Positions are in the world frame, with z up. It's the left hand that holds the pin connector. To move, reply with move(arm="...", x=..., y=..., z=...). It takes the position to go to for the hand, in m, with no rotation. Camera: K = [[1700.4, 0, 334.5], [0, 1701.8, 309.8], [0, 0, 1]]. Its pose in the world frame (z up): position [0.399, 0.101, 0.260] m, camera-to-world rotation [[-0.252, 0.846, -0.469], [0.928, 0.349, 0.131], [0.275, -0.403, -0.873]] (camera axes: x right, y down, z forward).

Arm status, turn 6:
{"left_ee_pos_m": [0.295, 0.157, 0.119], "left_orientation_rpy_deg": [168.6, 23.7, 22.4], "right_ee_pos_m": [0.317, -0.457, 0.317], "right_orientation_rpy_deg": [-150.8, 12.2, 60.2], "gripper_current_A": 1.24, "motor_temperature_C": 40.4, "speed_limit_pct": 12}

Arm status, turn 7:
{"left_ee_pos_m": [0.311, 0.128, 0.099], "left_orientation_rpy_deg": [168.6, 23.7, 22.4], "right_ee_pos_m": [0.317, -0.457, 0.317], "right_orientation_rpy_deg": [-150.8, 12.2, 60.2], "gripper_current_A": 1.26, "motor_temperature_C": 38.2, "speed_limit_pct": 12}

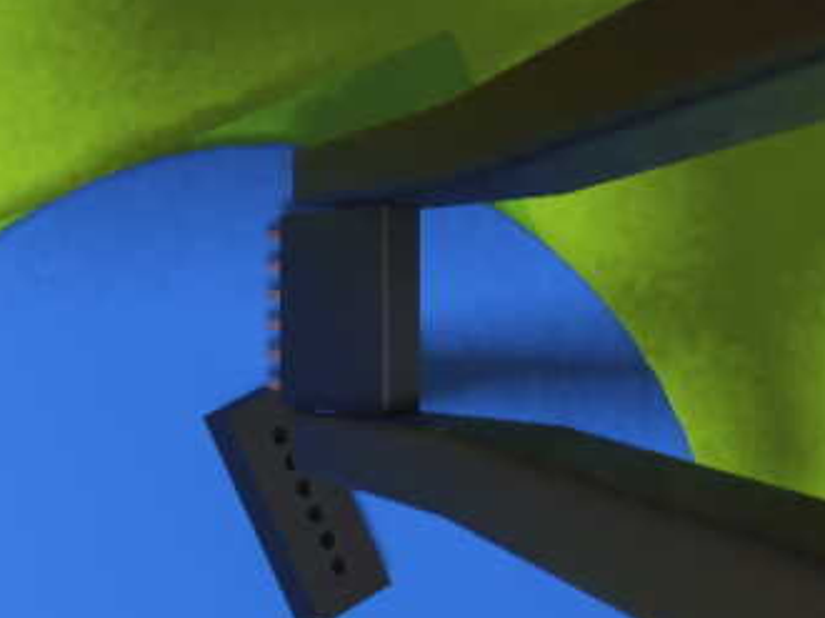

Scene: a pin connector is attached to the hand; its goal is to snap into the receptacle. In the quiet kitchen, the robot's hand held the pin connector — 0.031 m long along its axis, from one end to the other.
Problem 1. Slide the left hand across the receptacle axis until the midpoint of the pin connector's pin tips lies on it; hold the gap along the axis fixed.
move(arm="left", x=0.329, y=0.141, z=0.091)
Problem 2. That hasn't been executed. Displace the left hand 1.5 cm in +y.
move(arm="left", x=0.311, y=0.143, z=0.099)
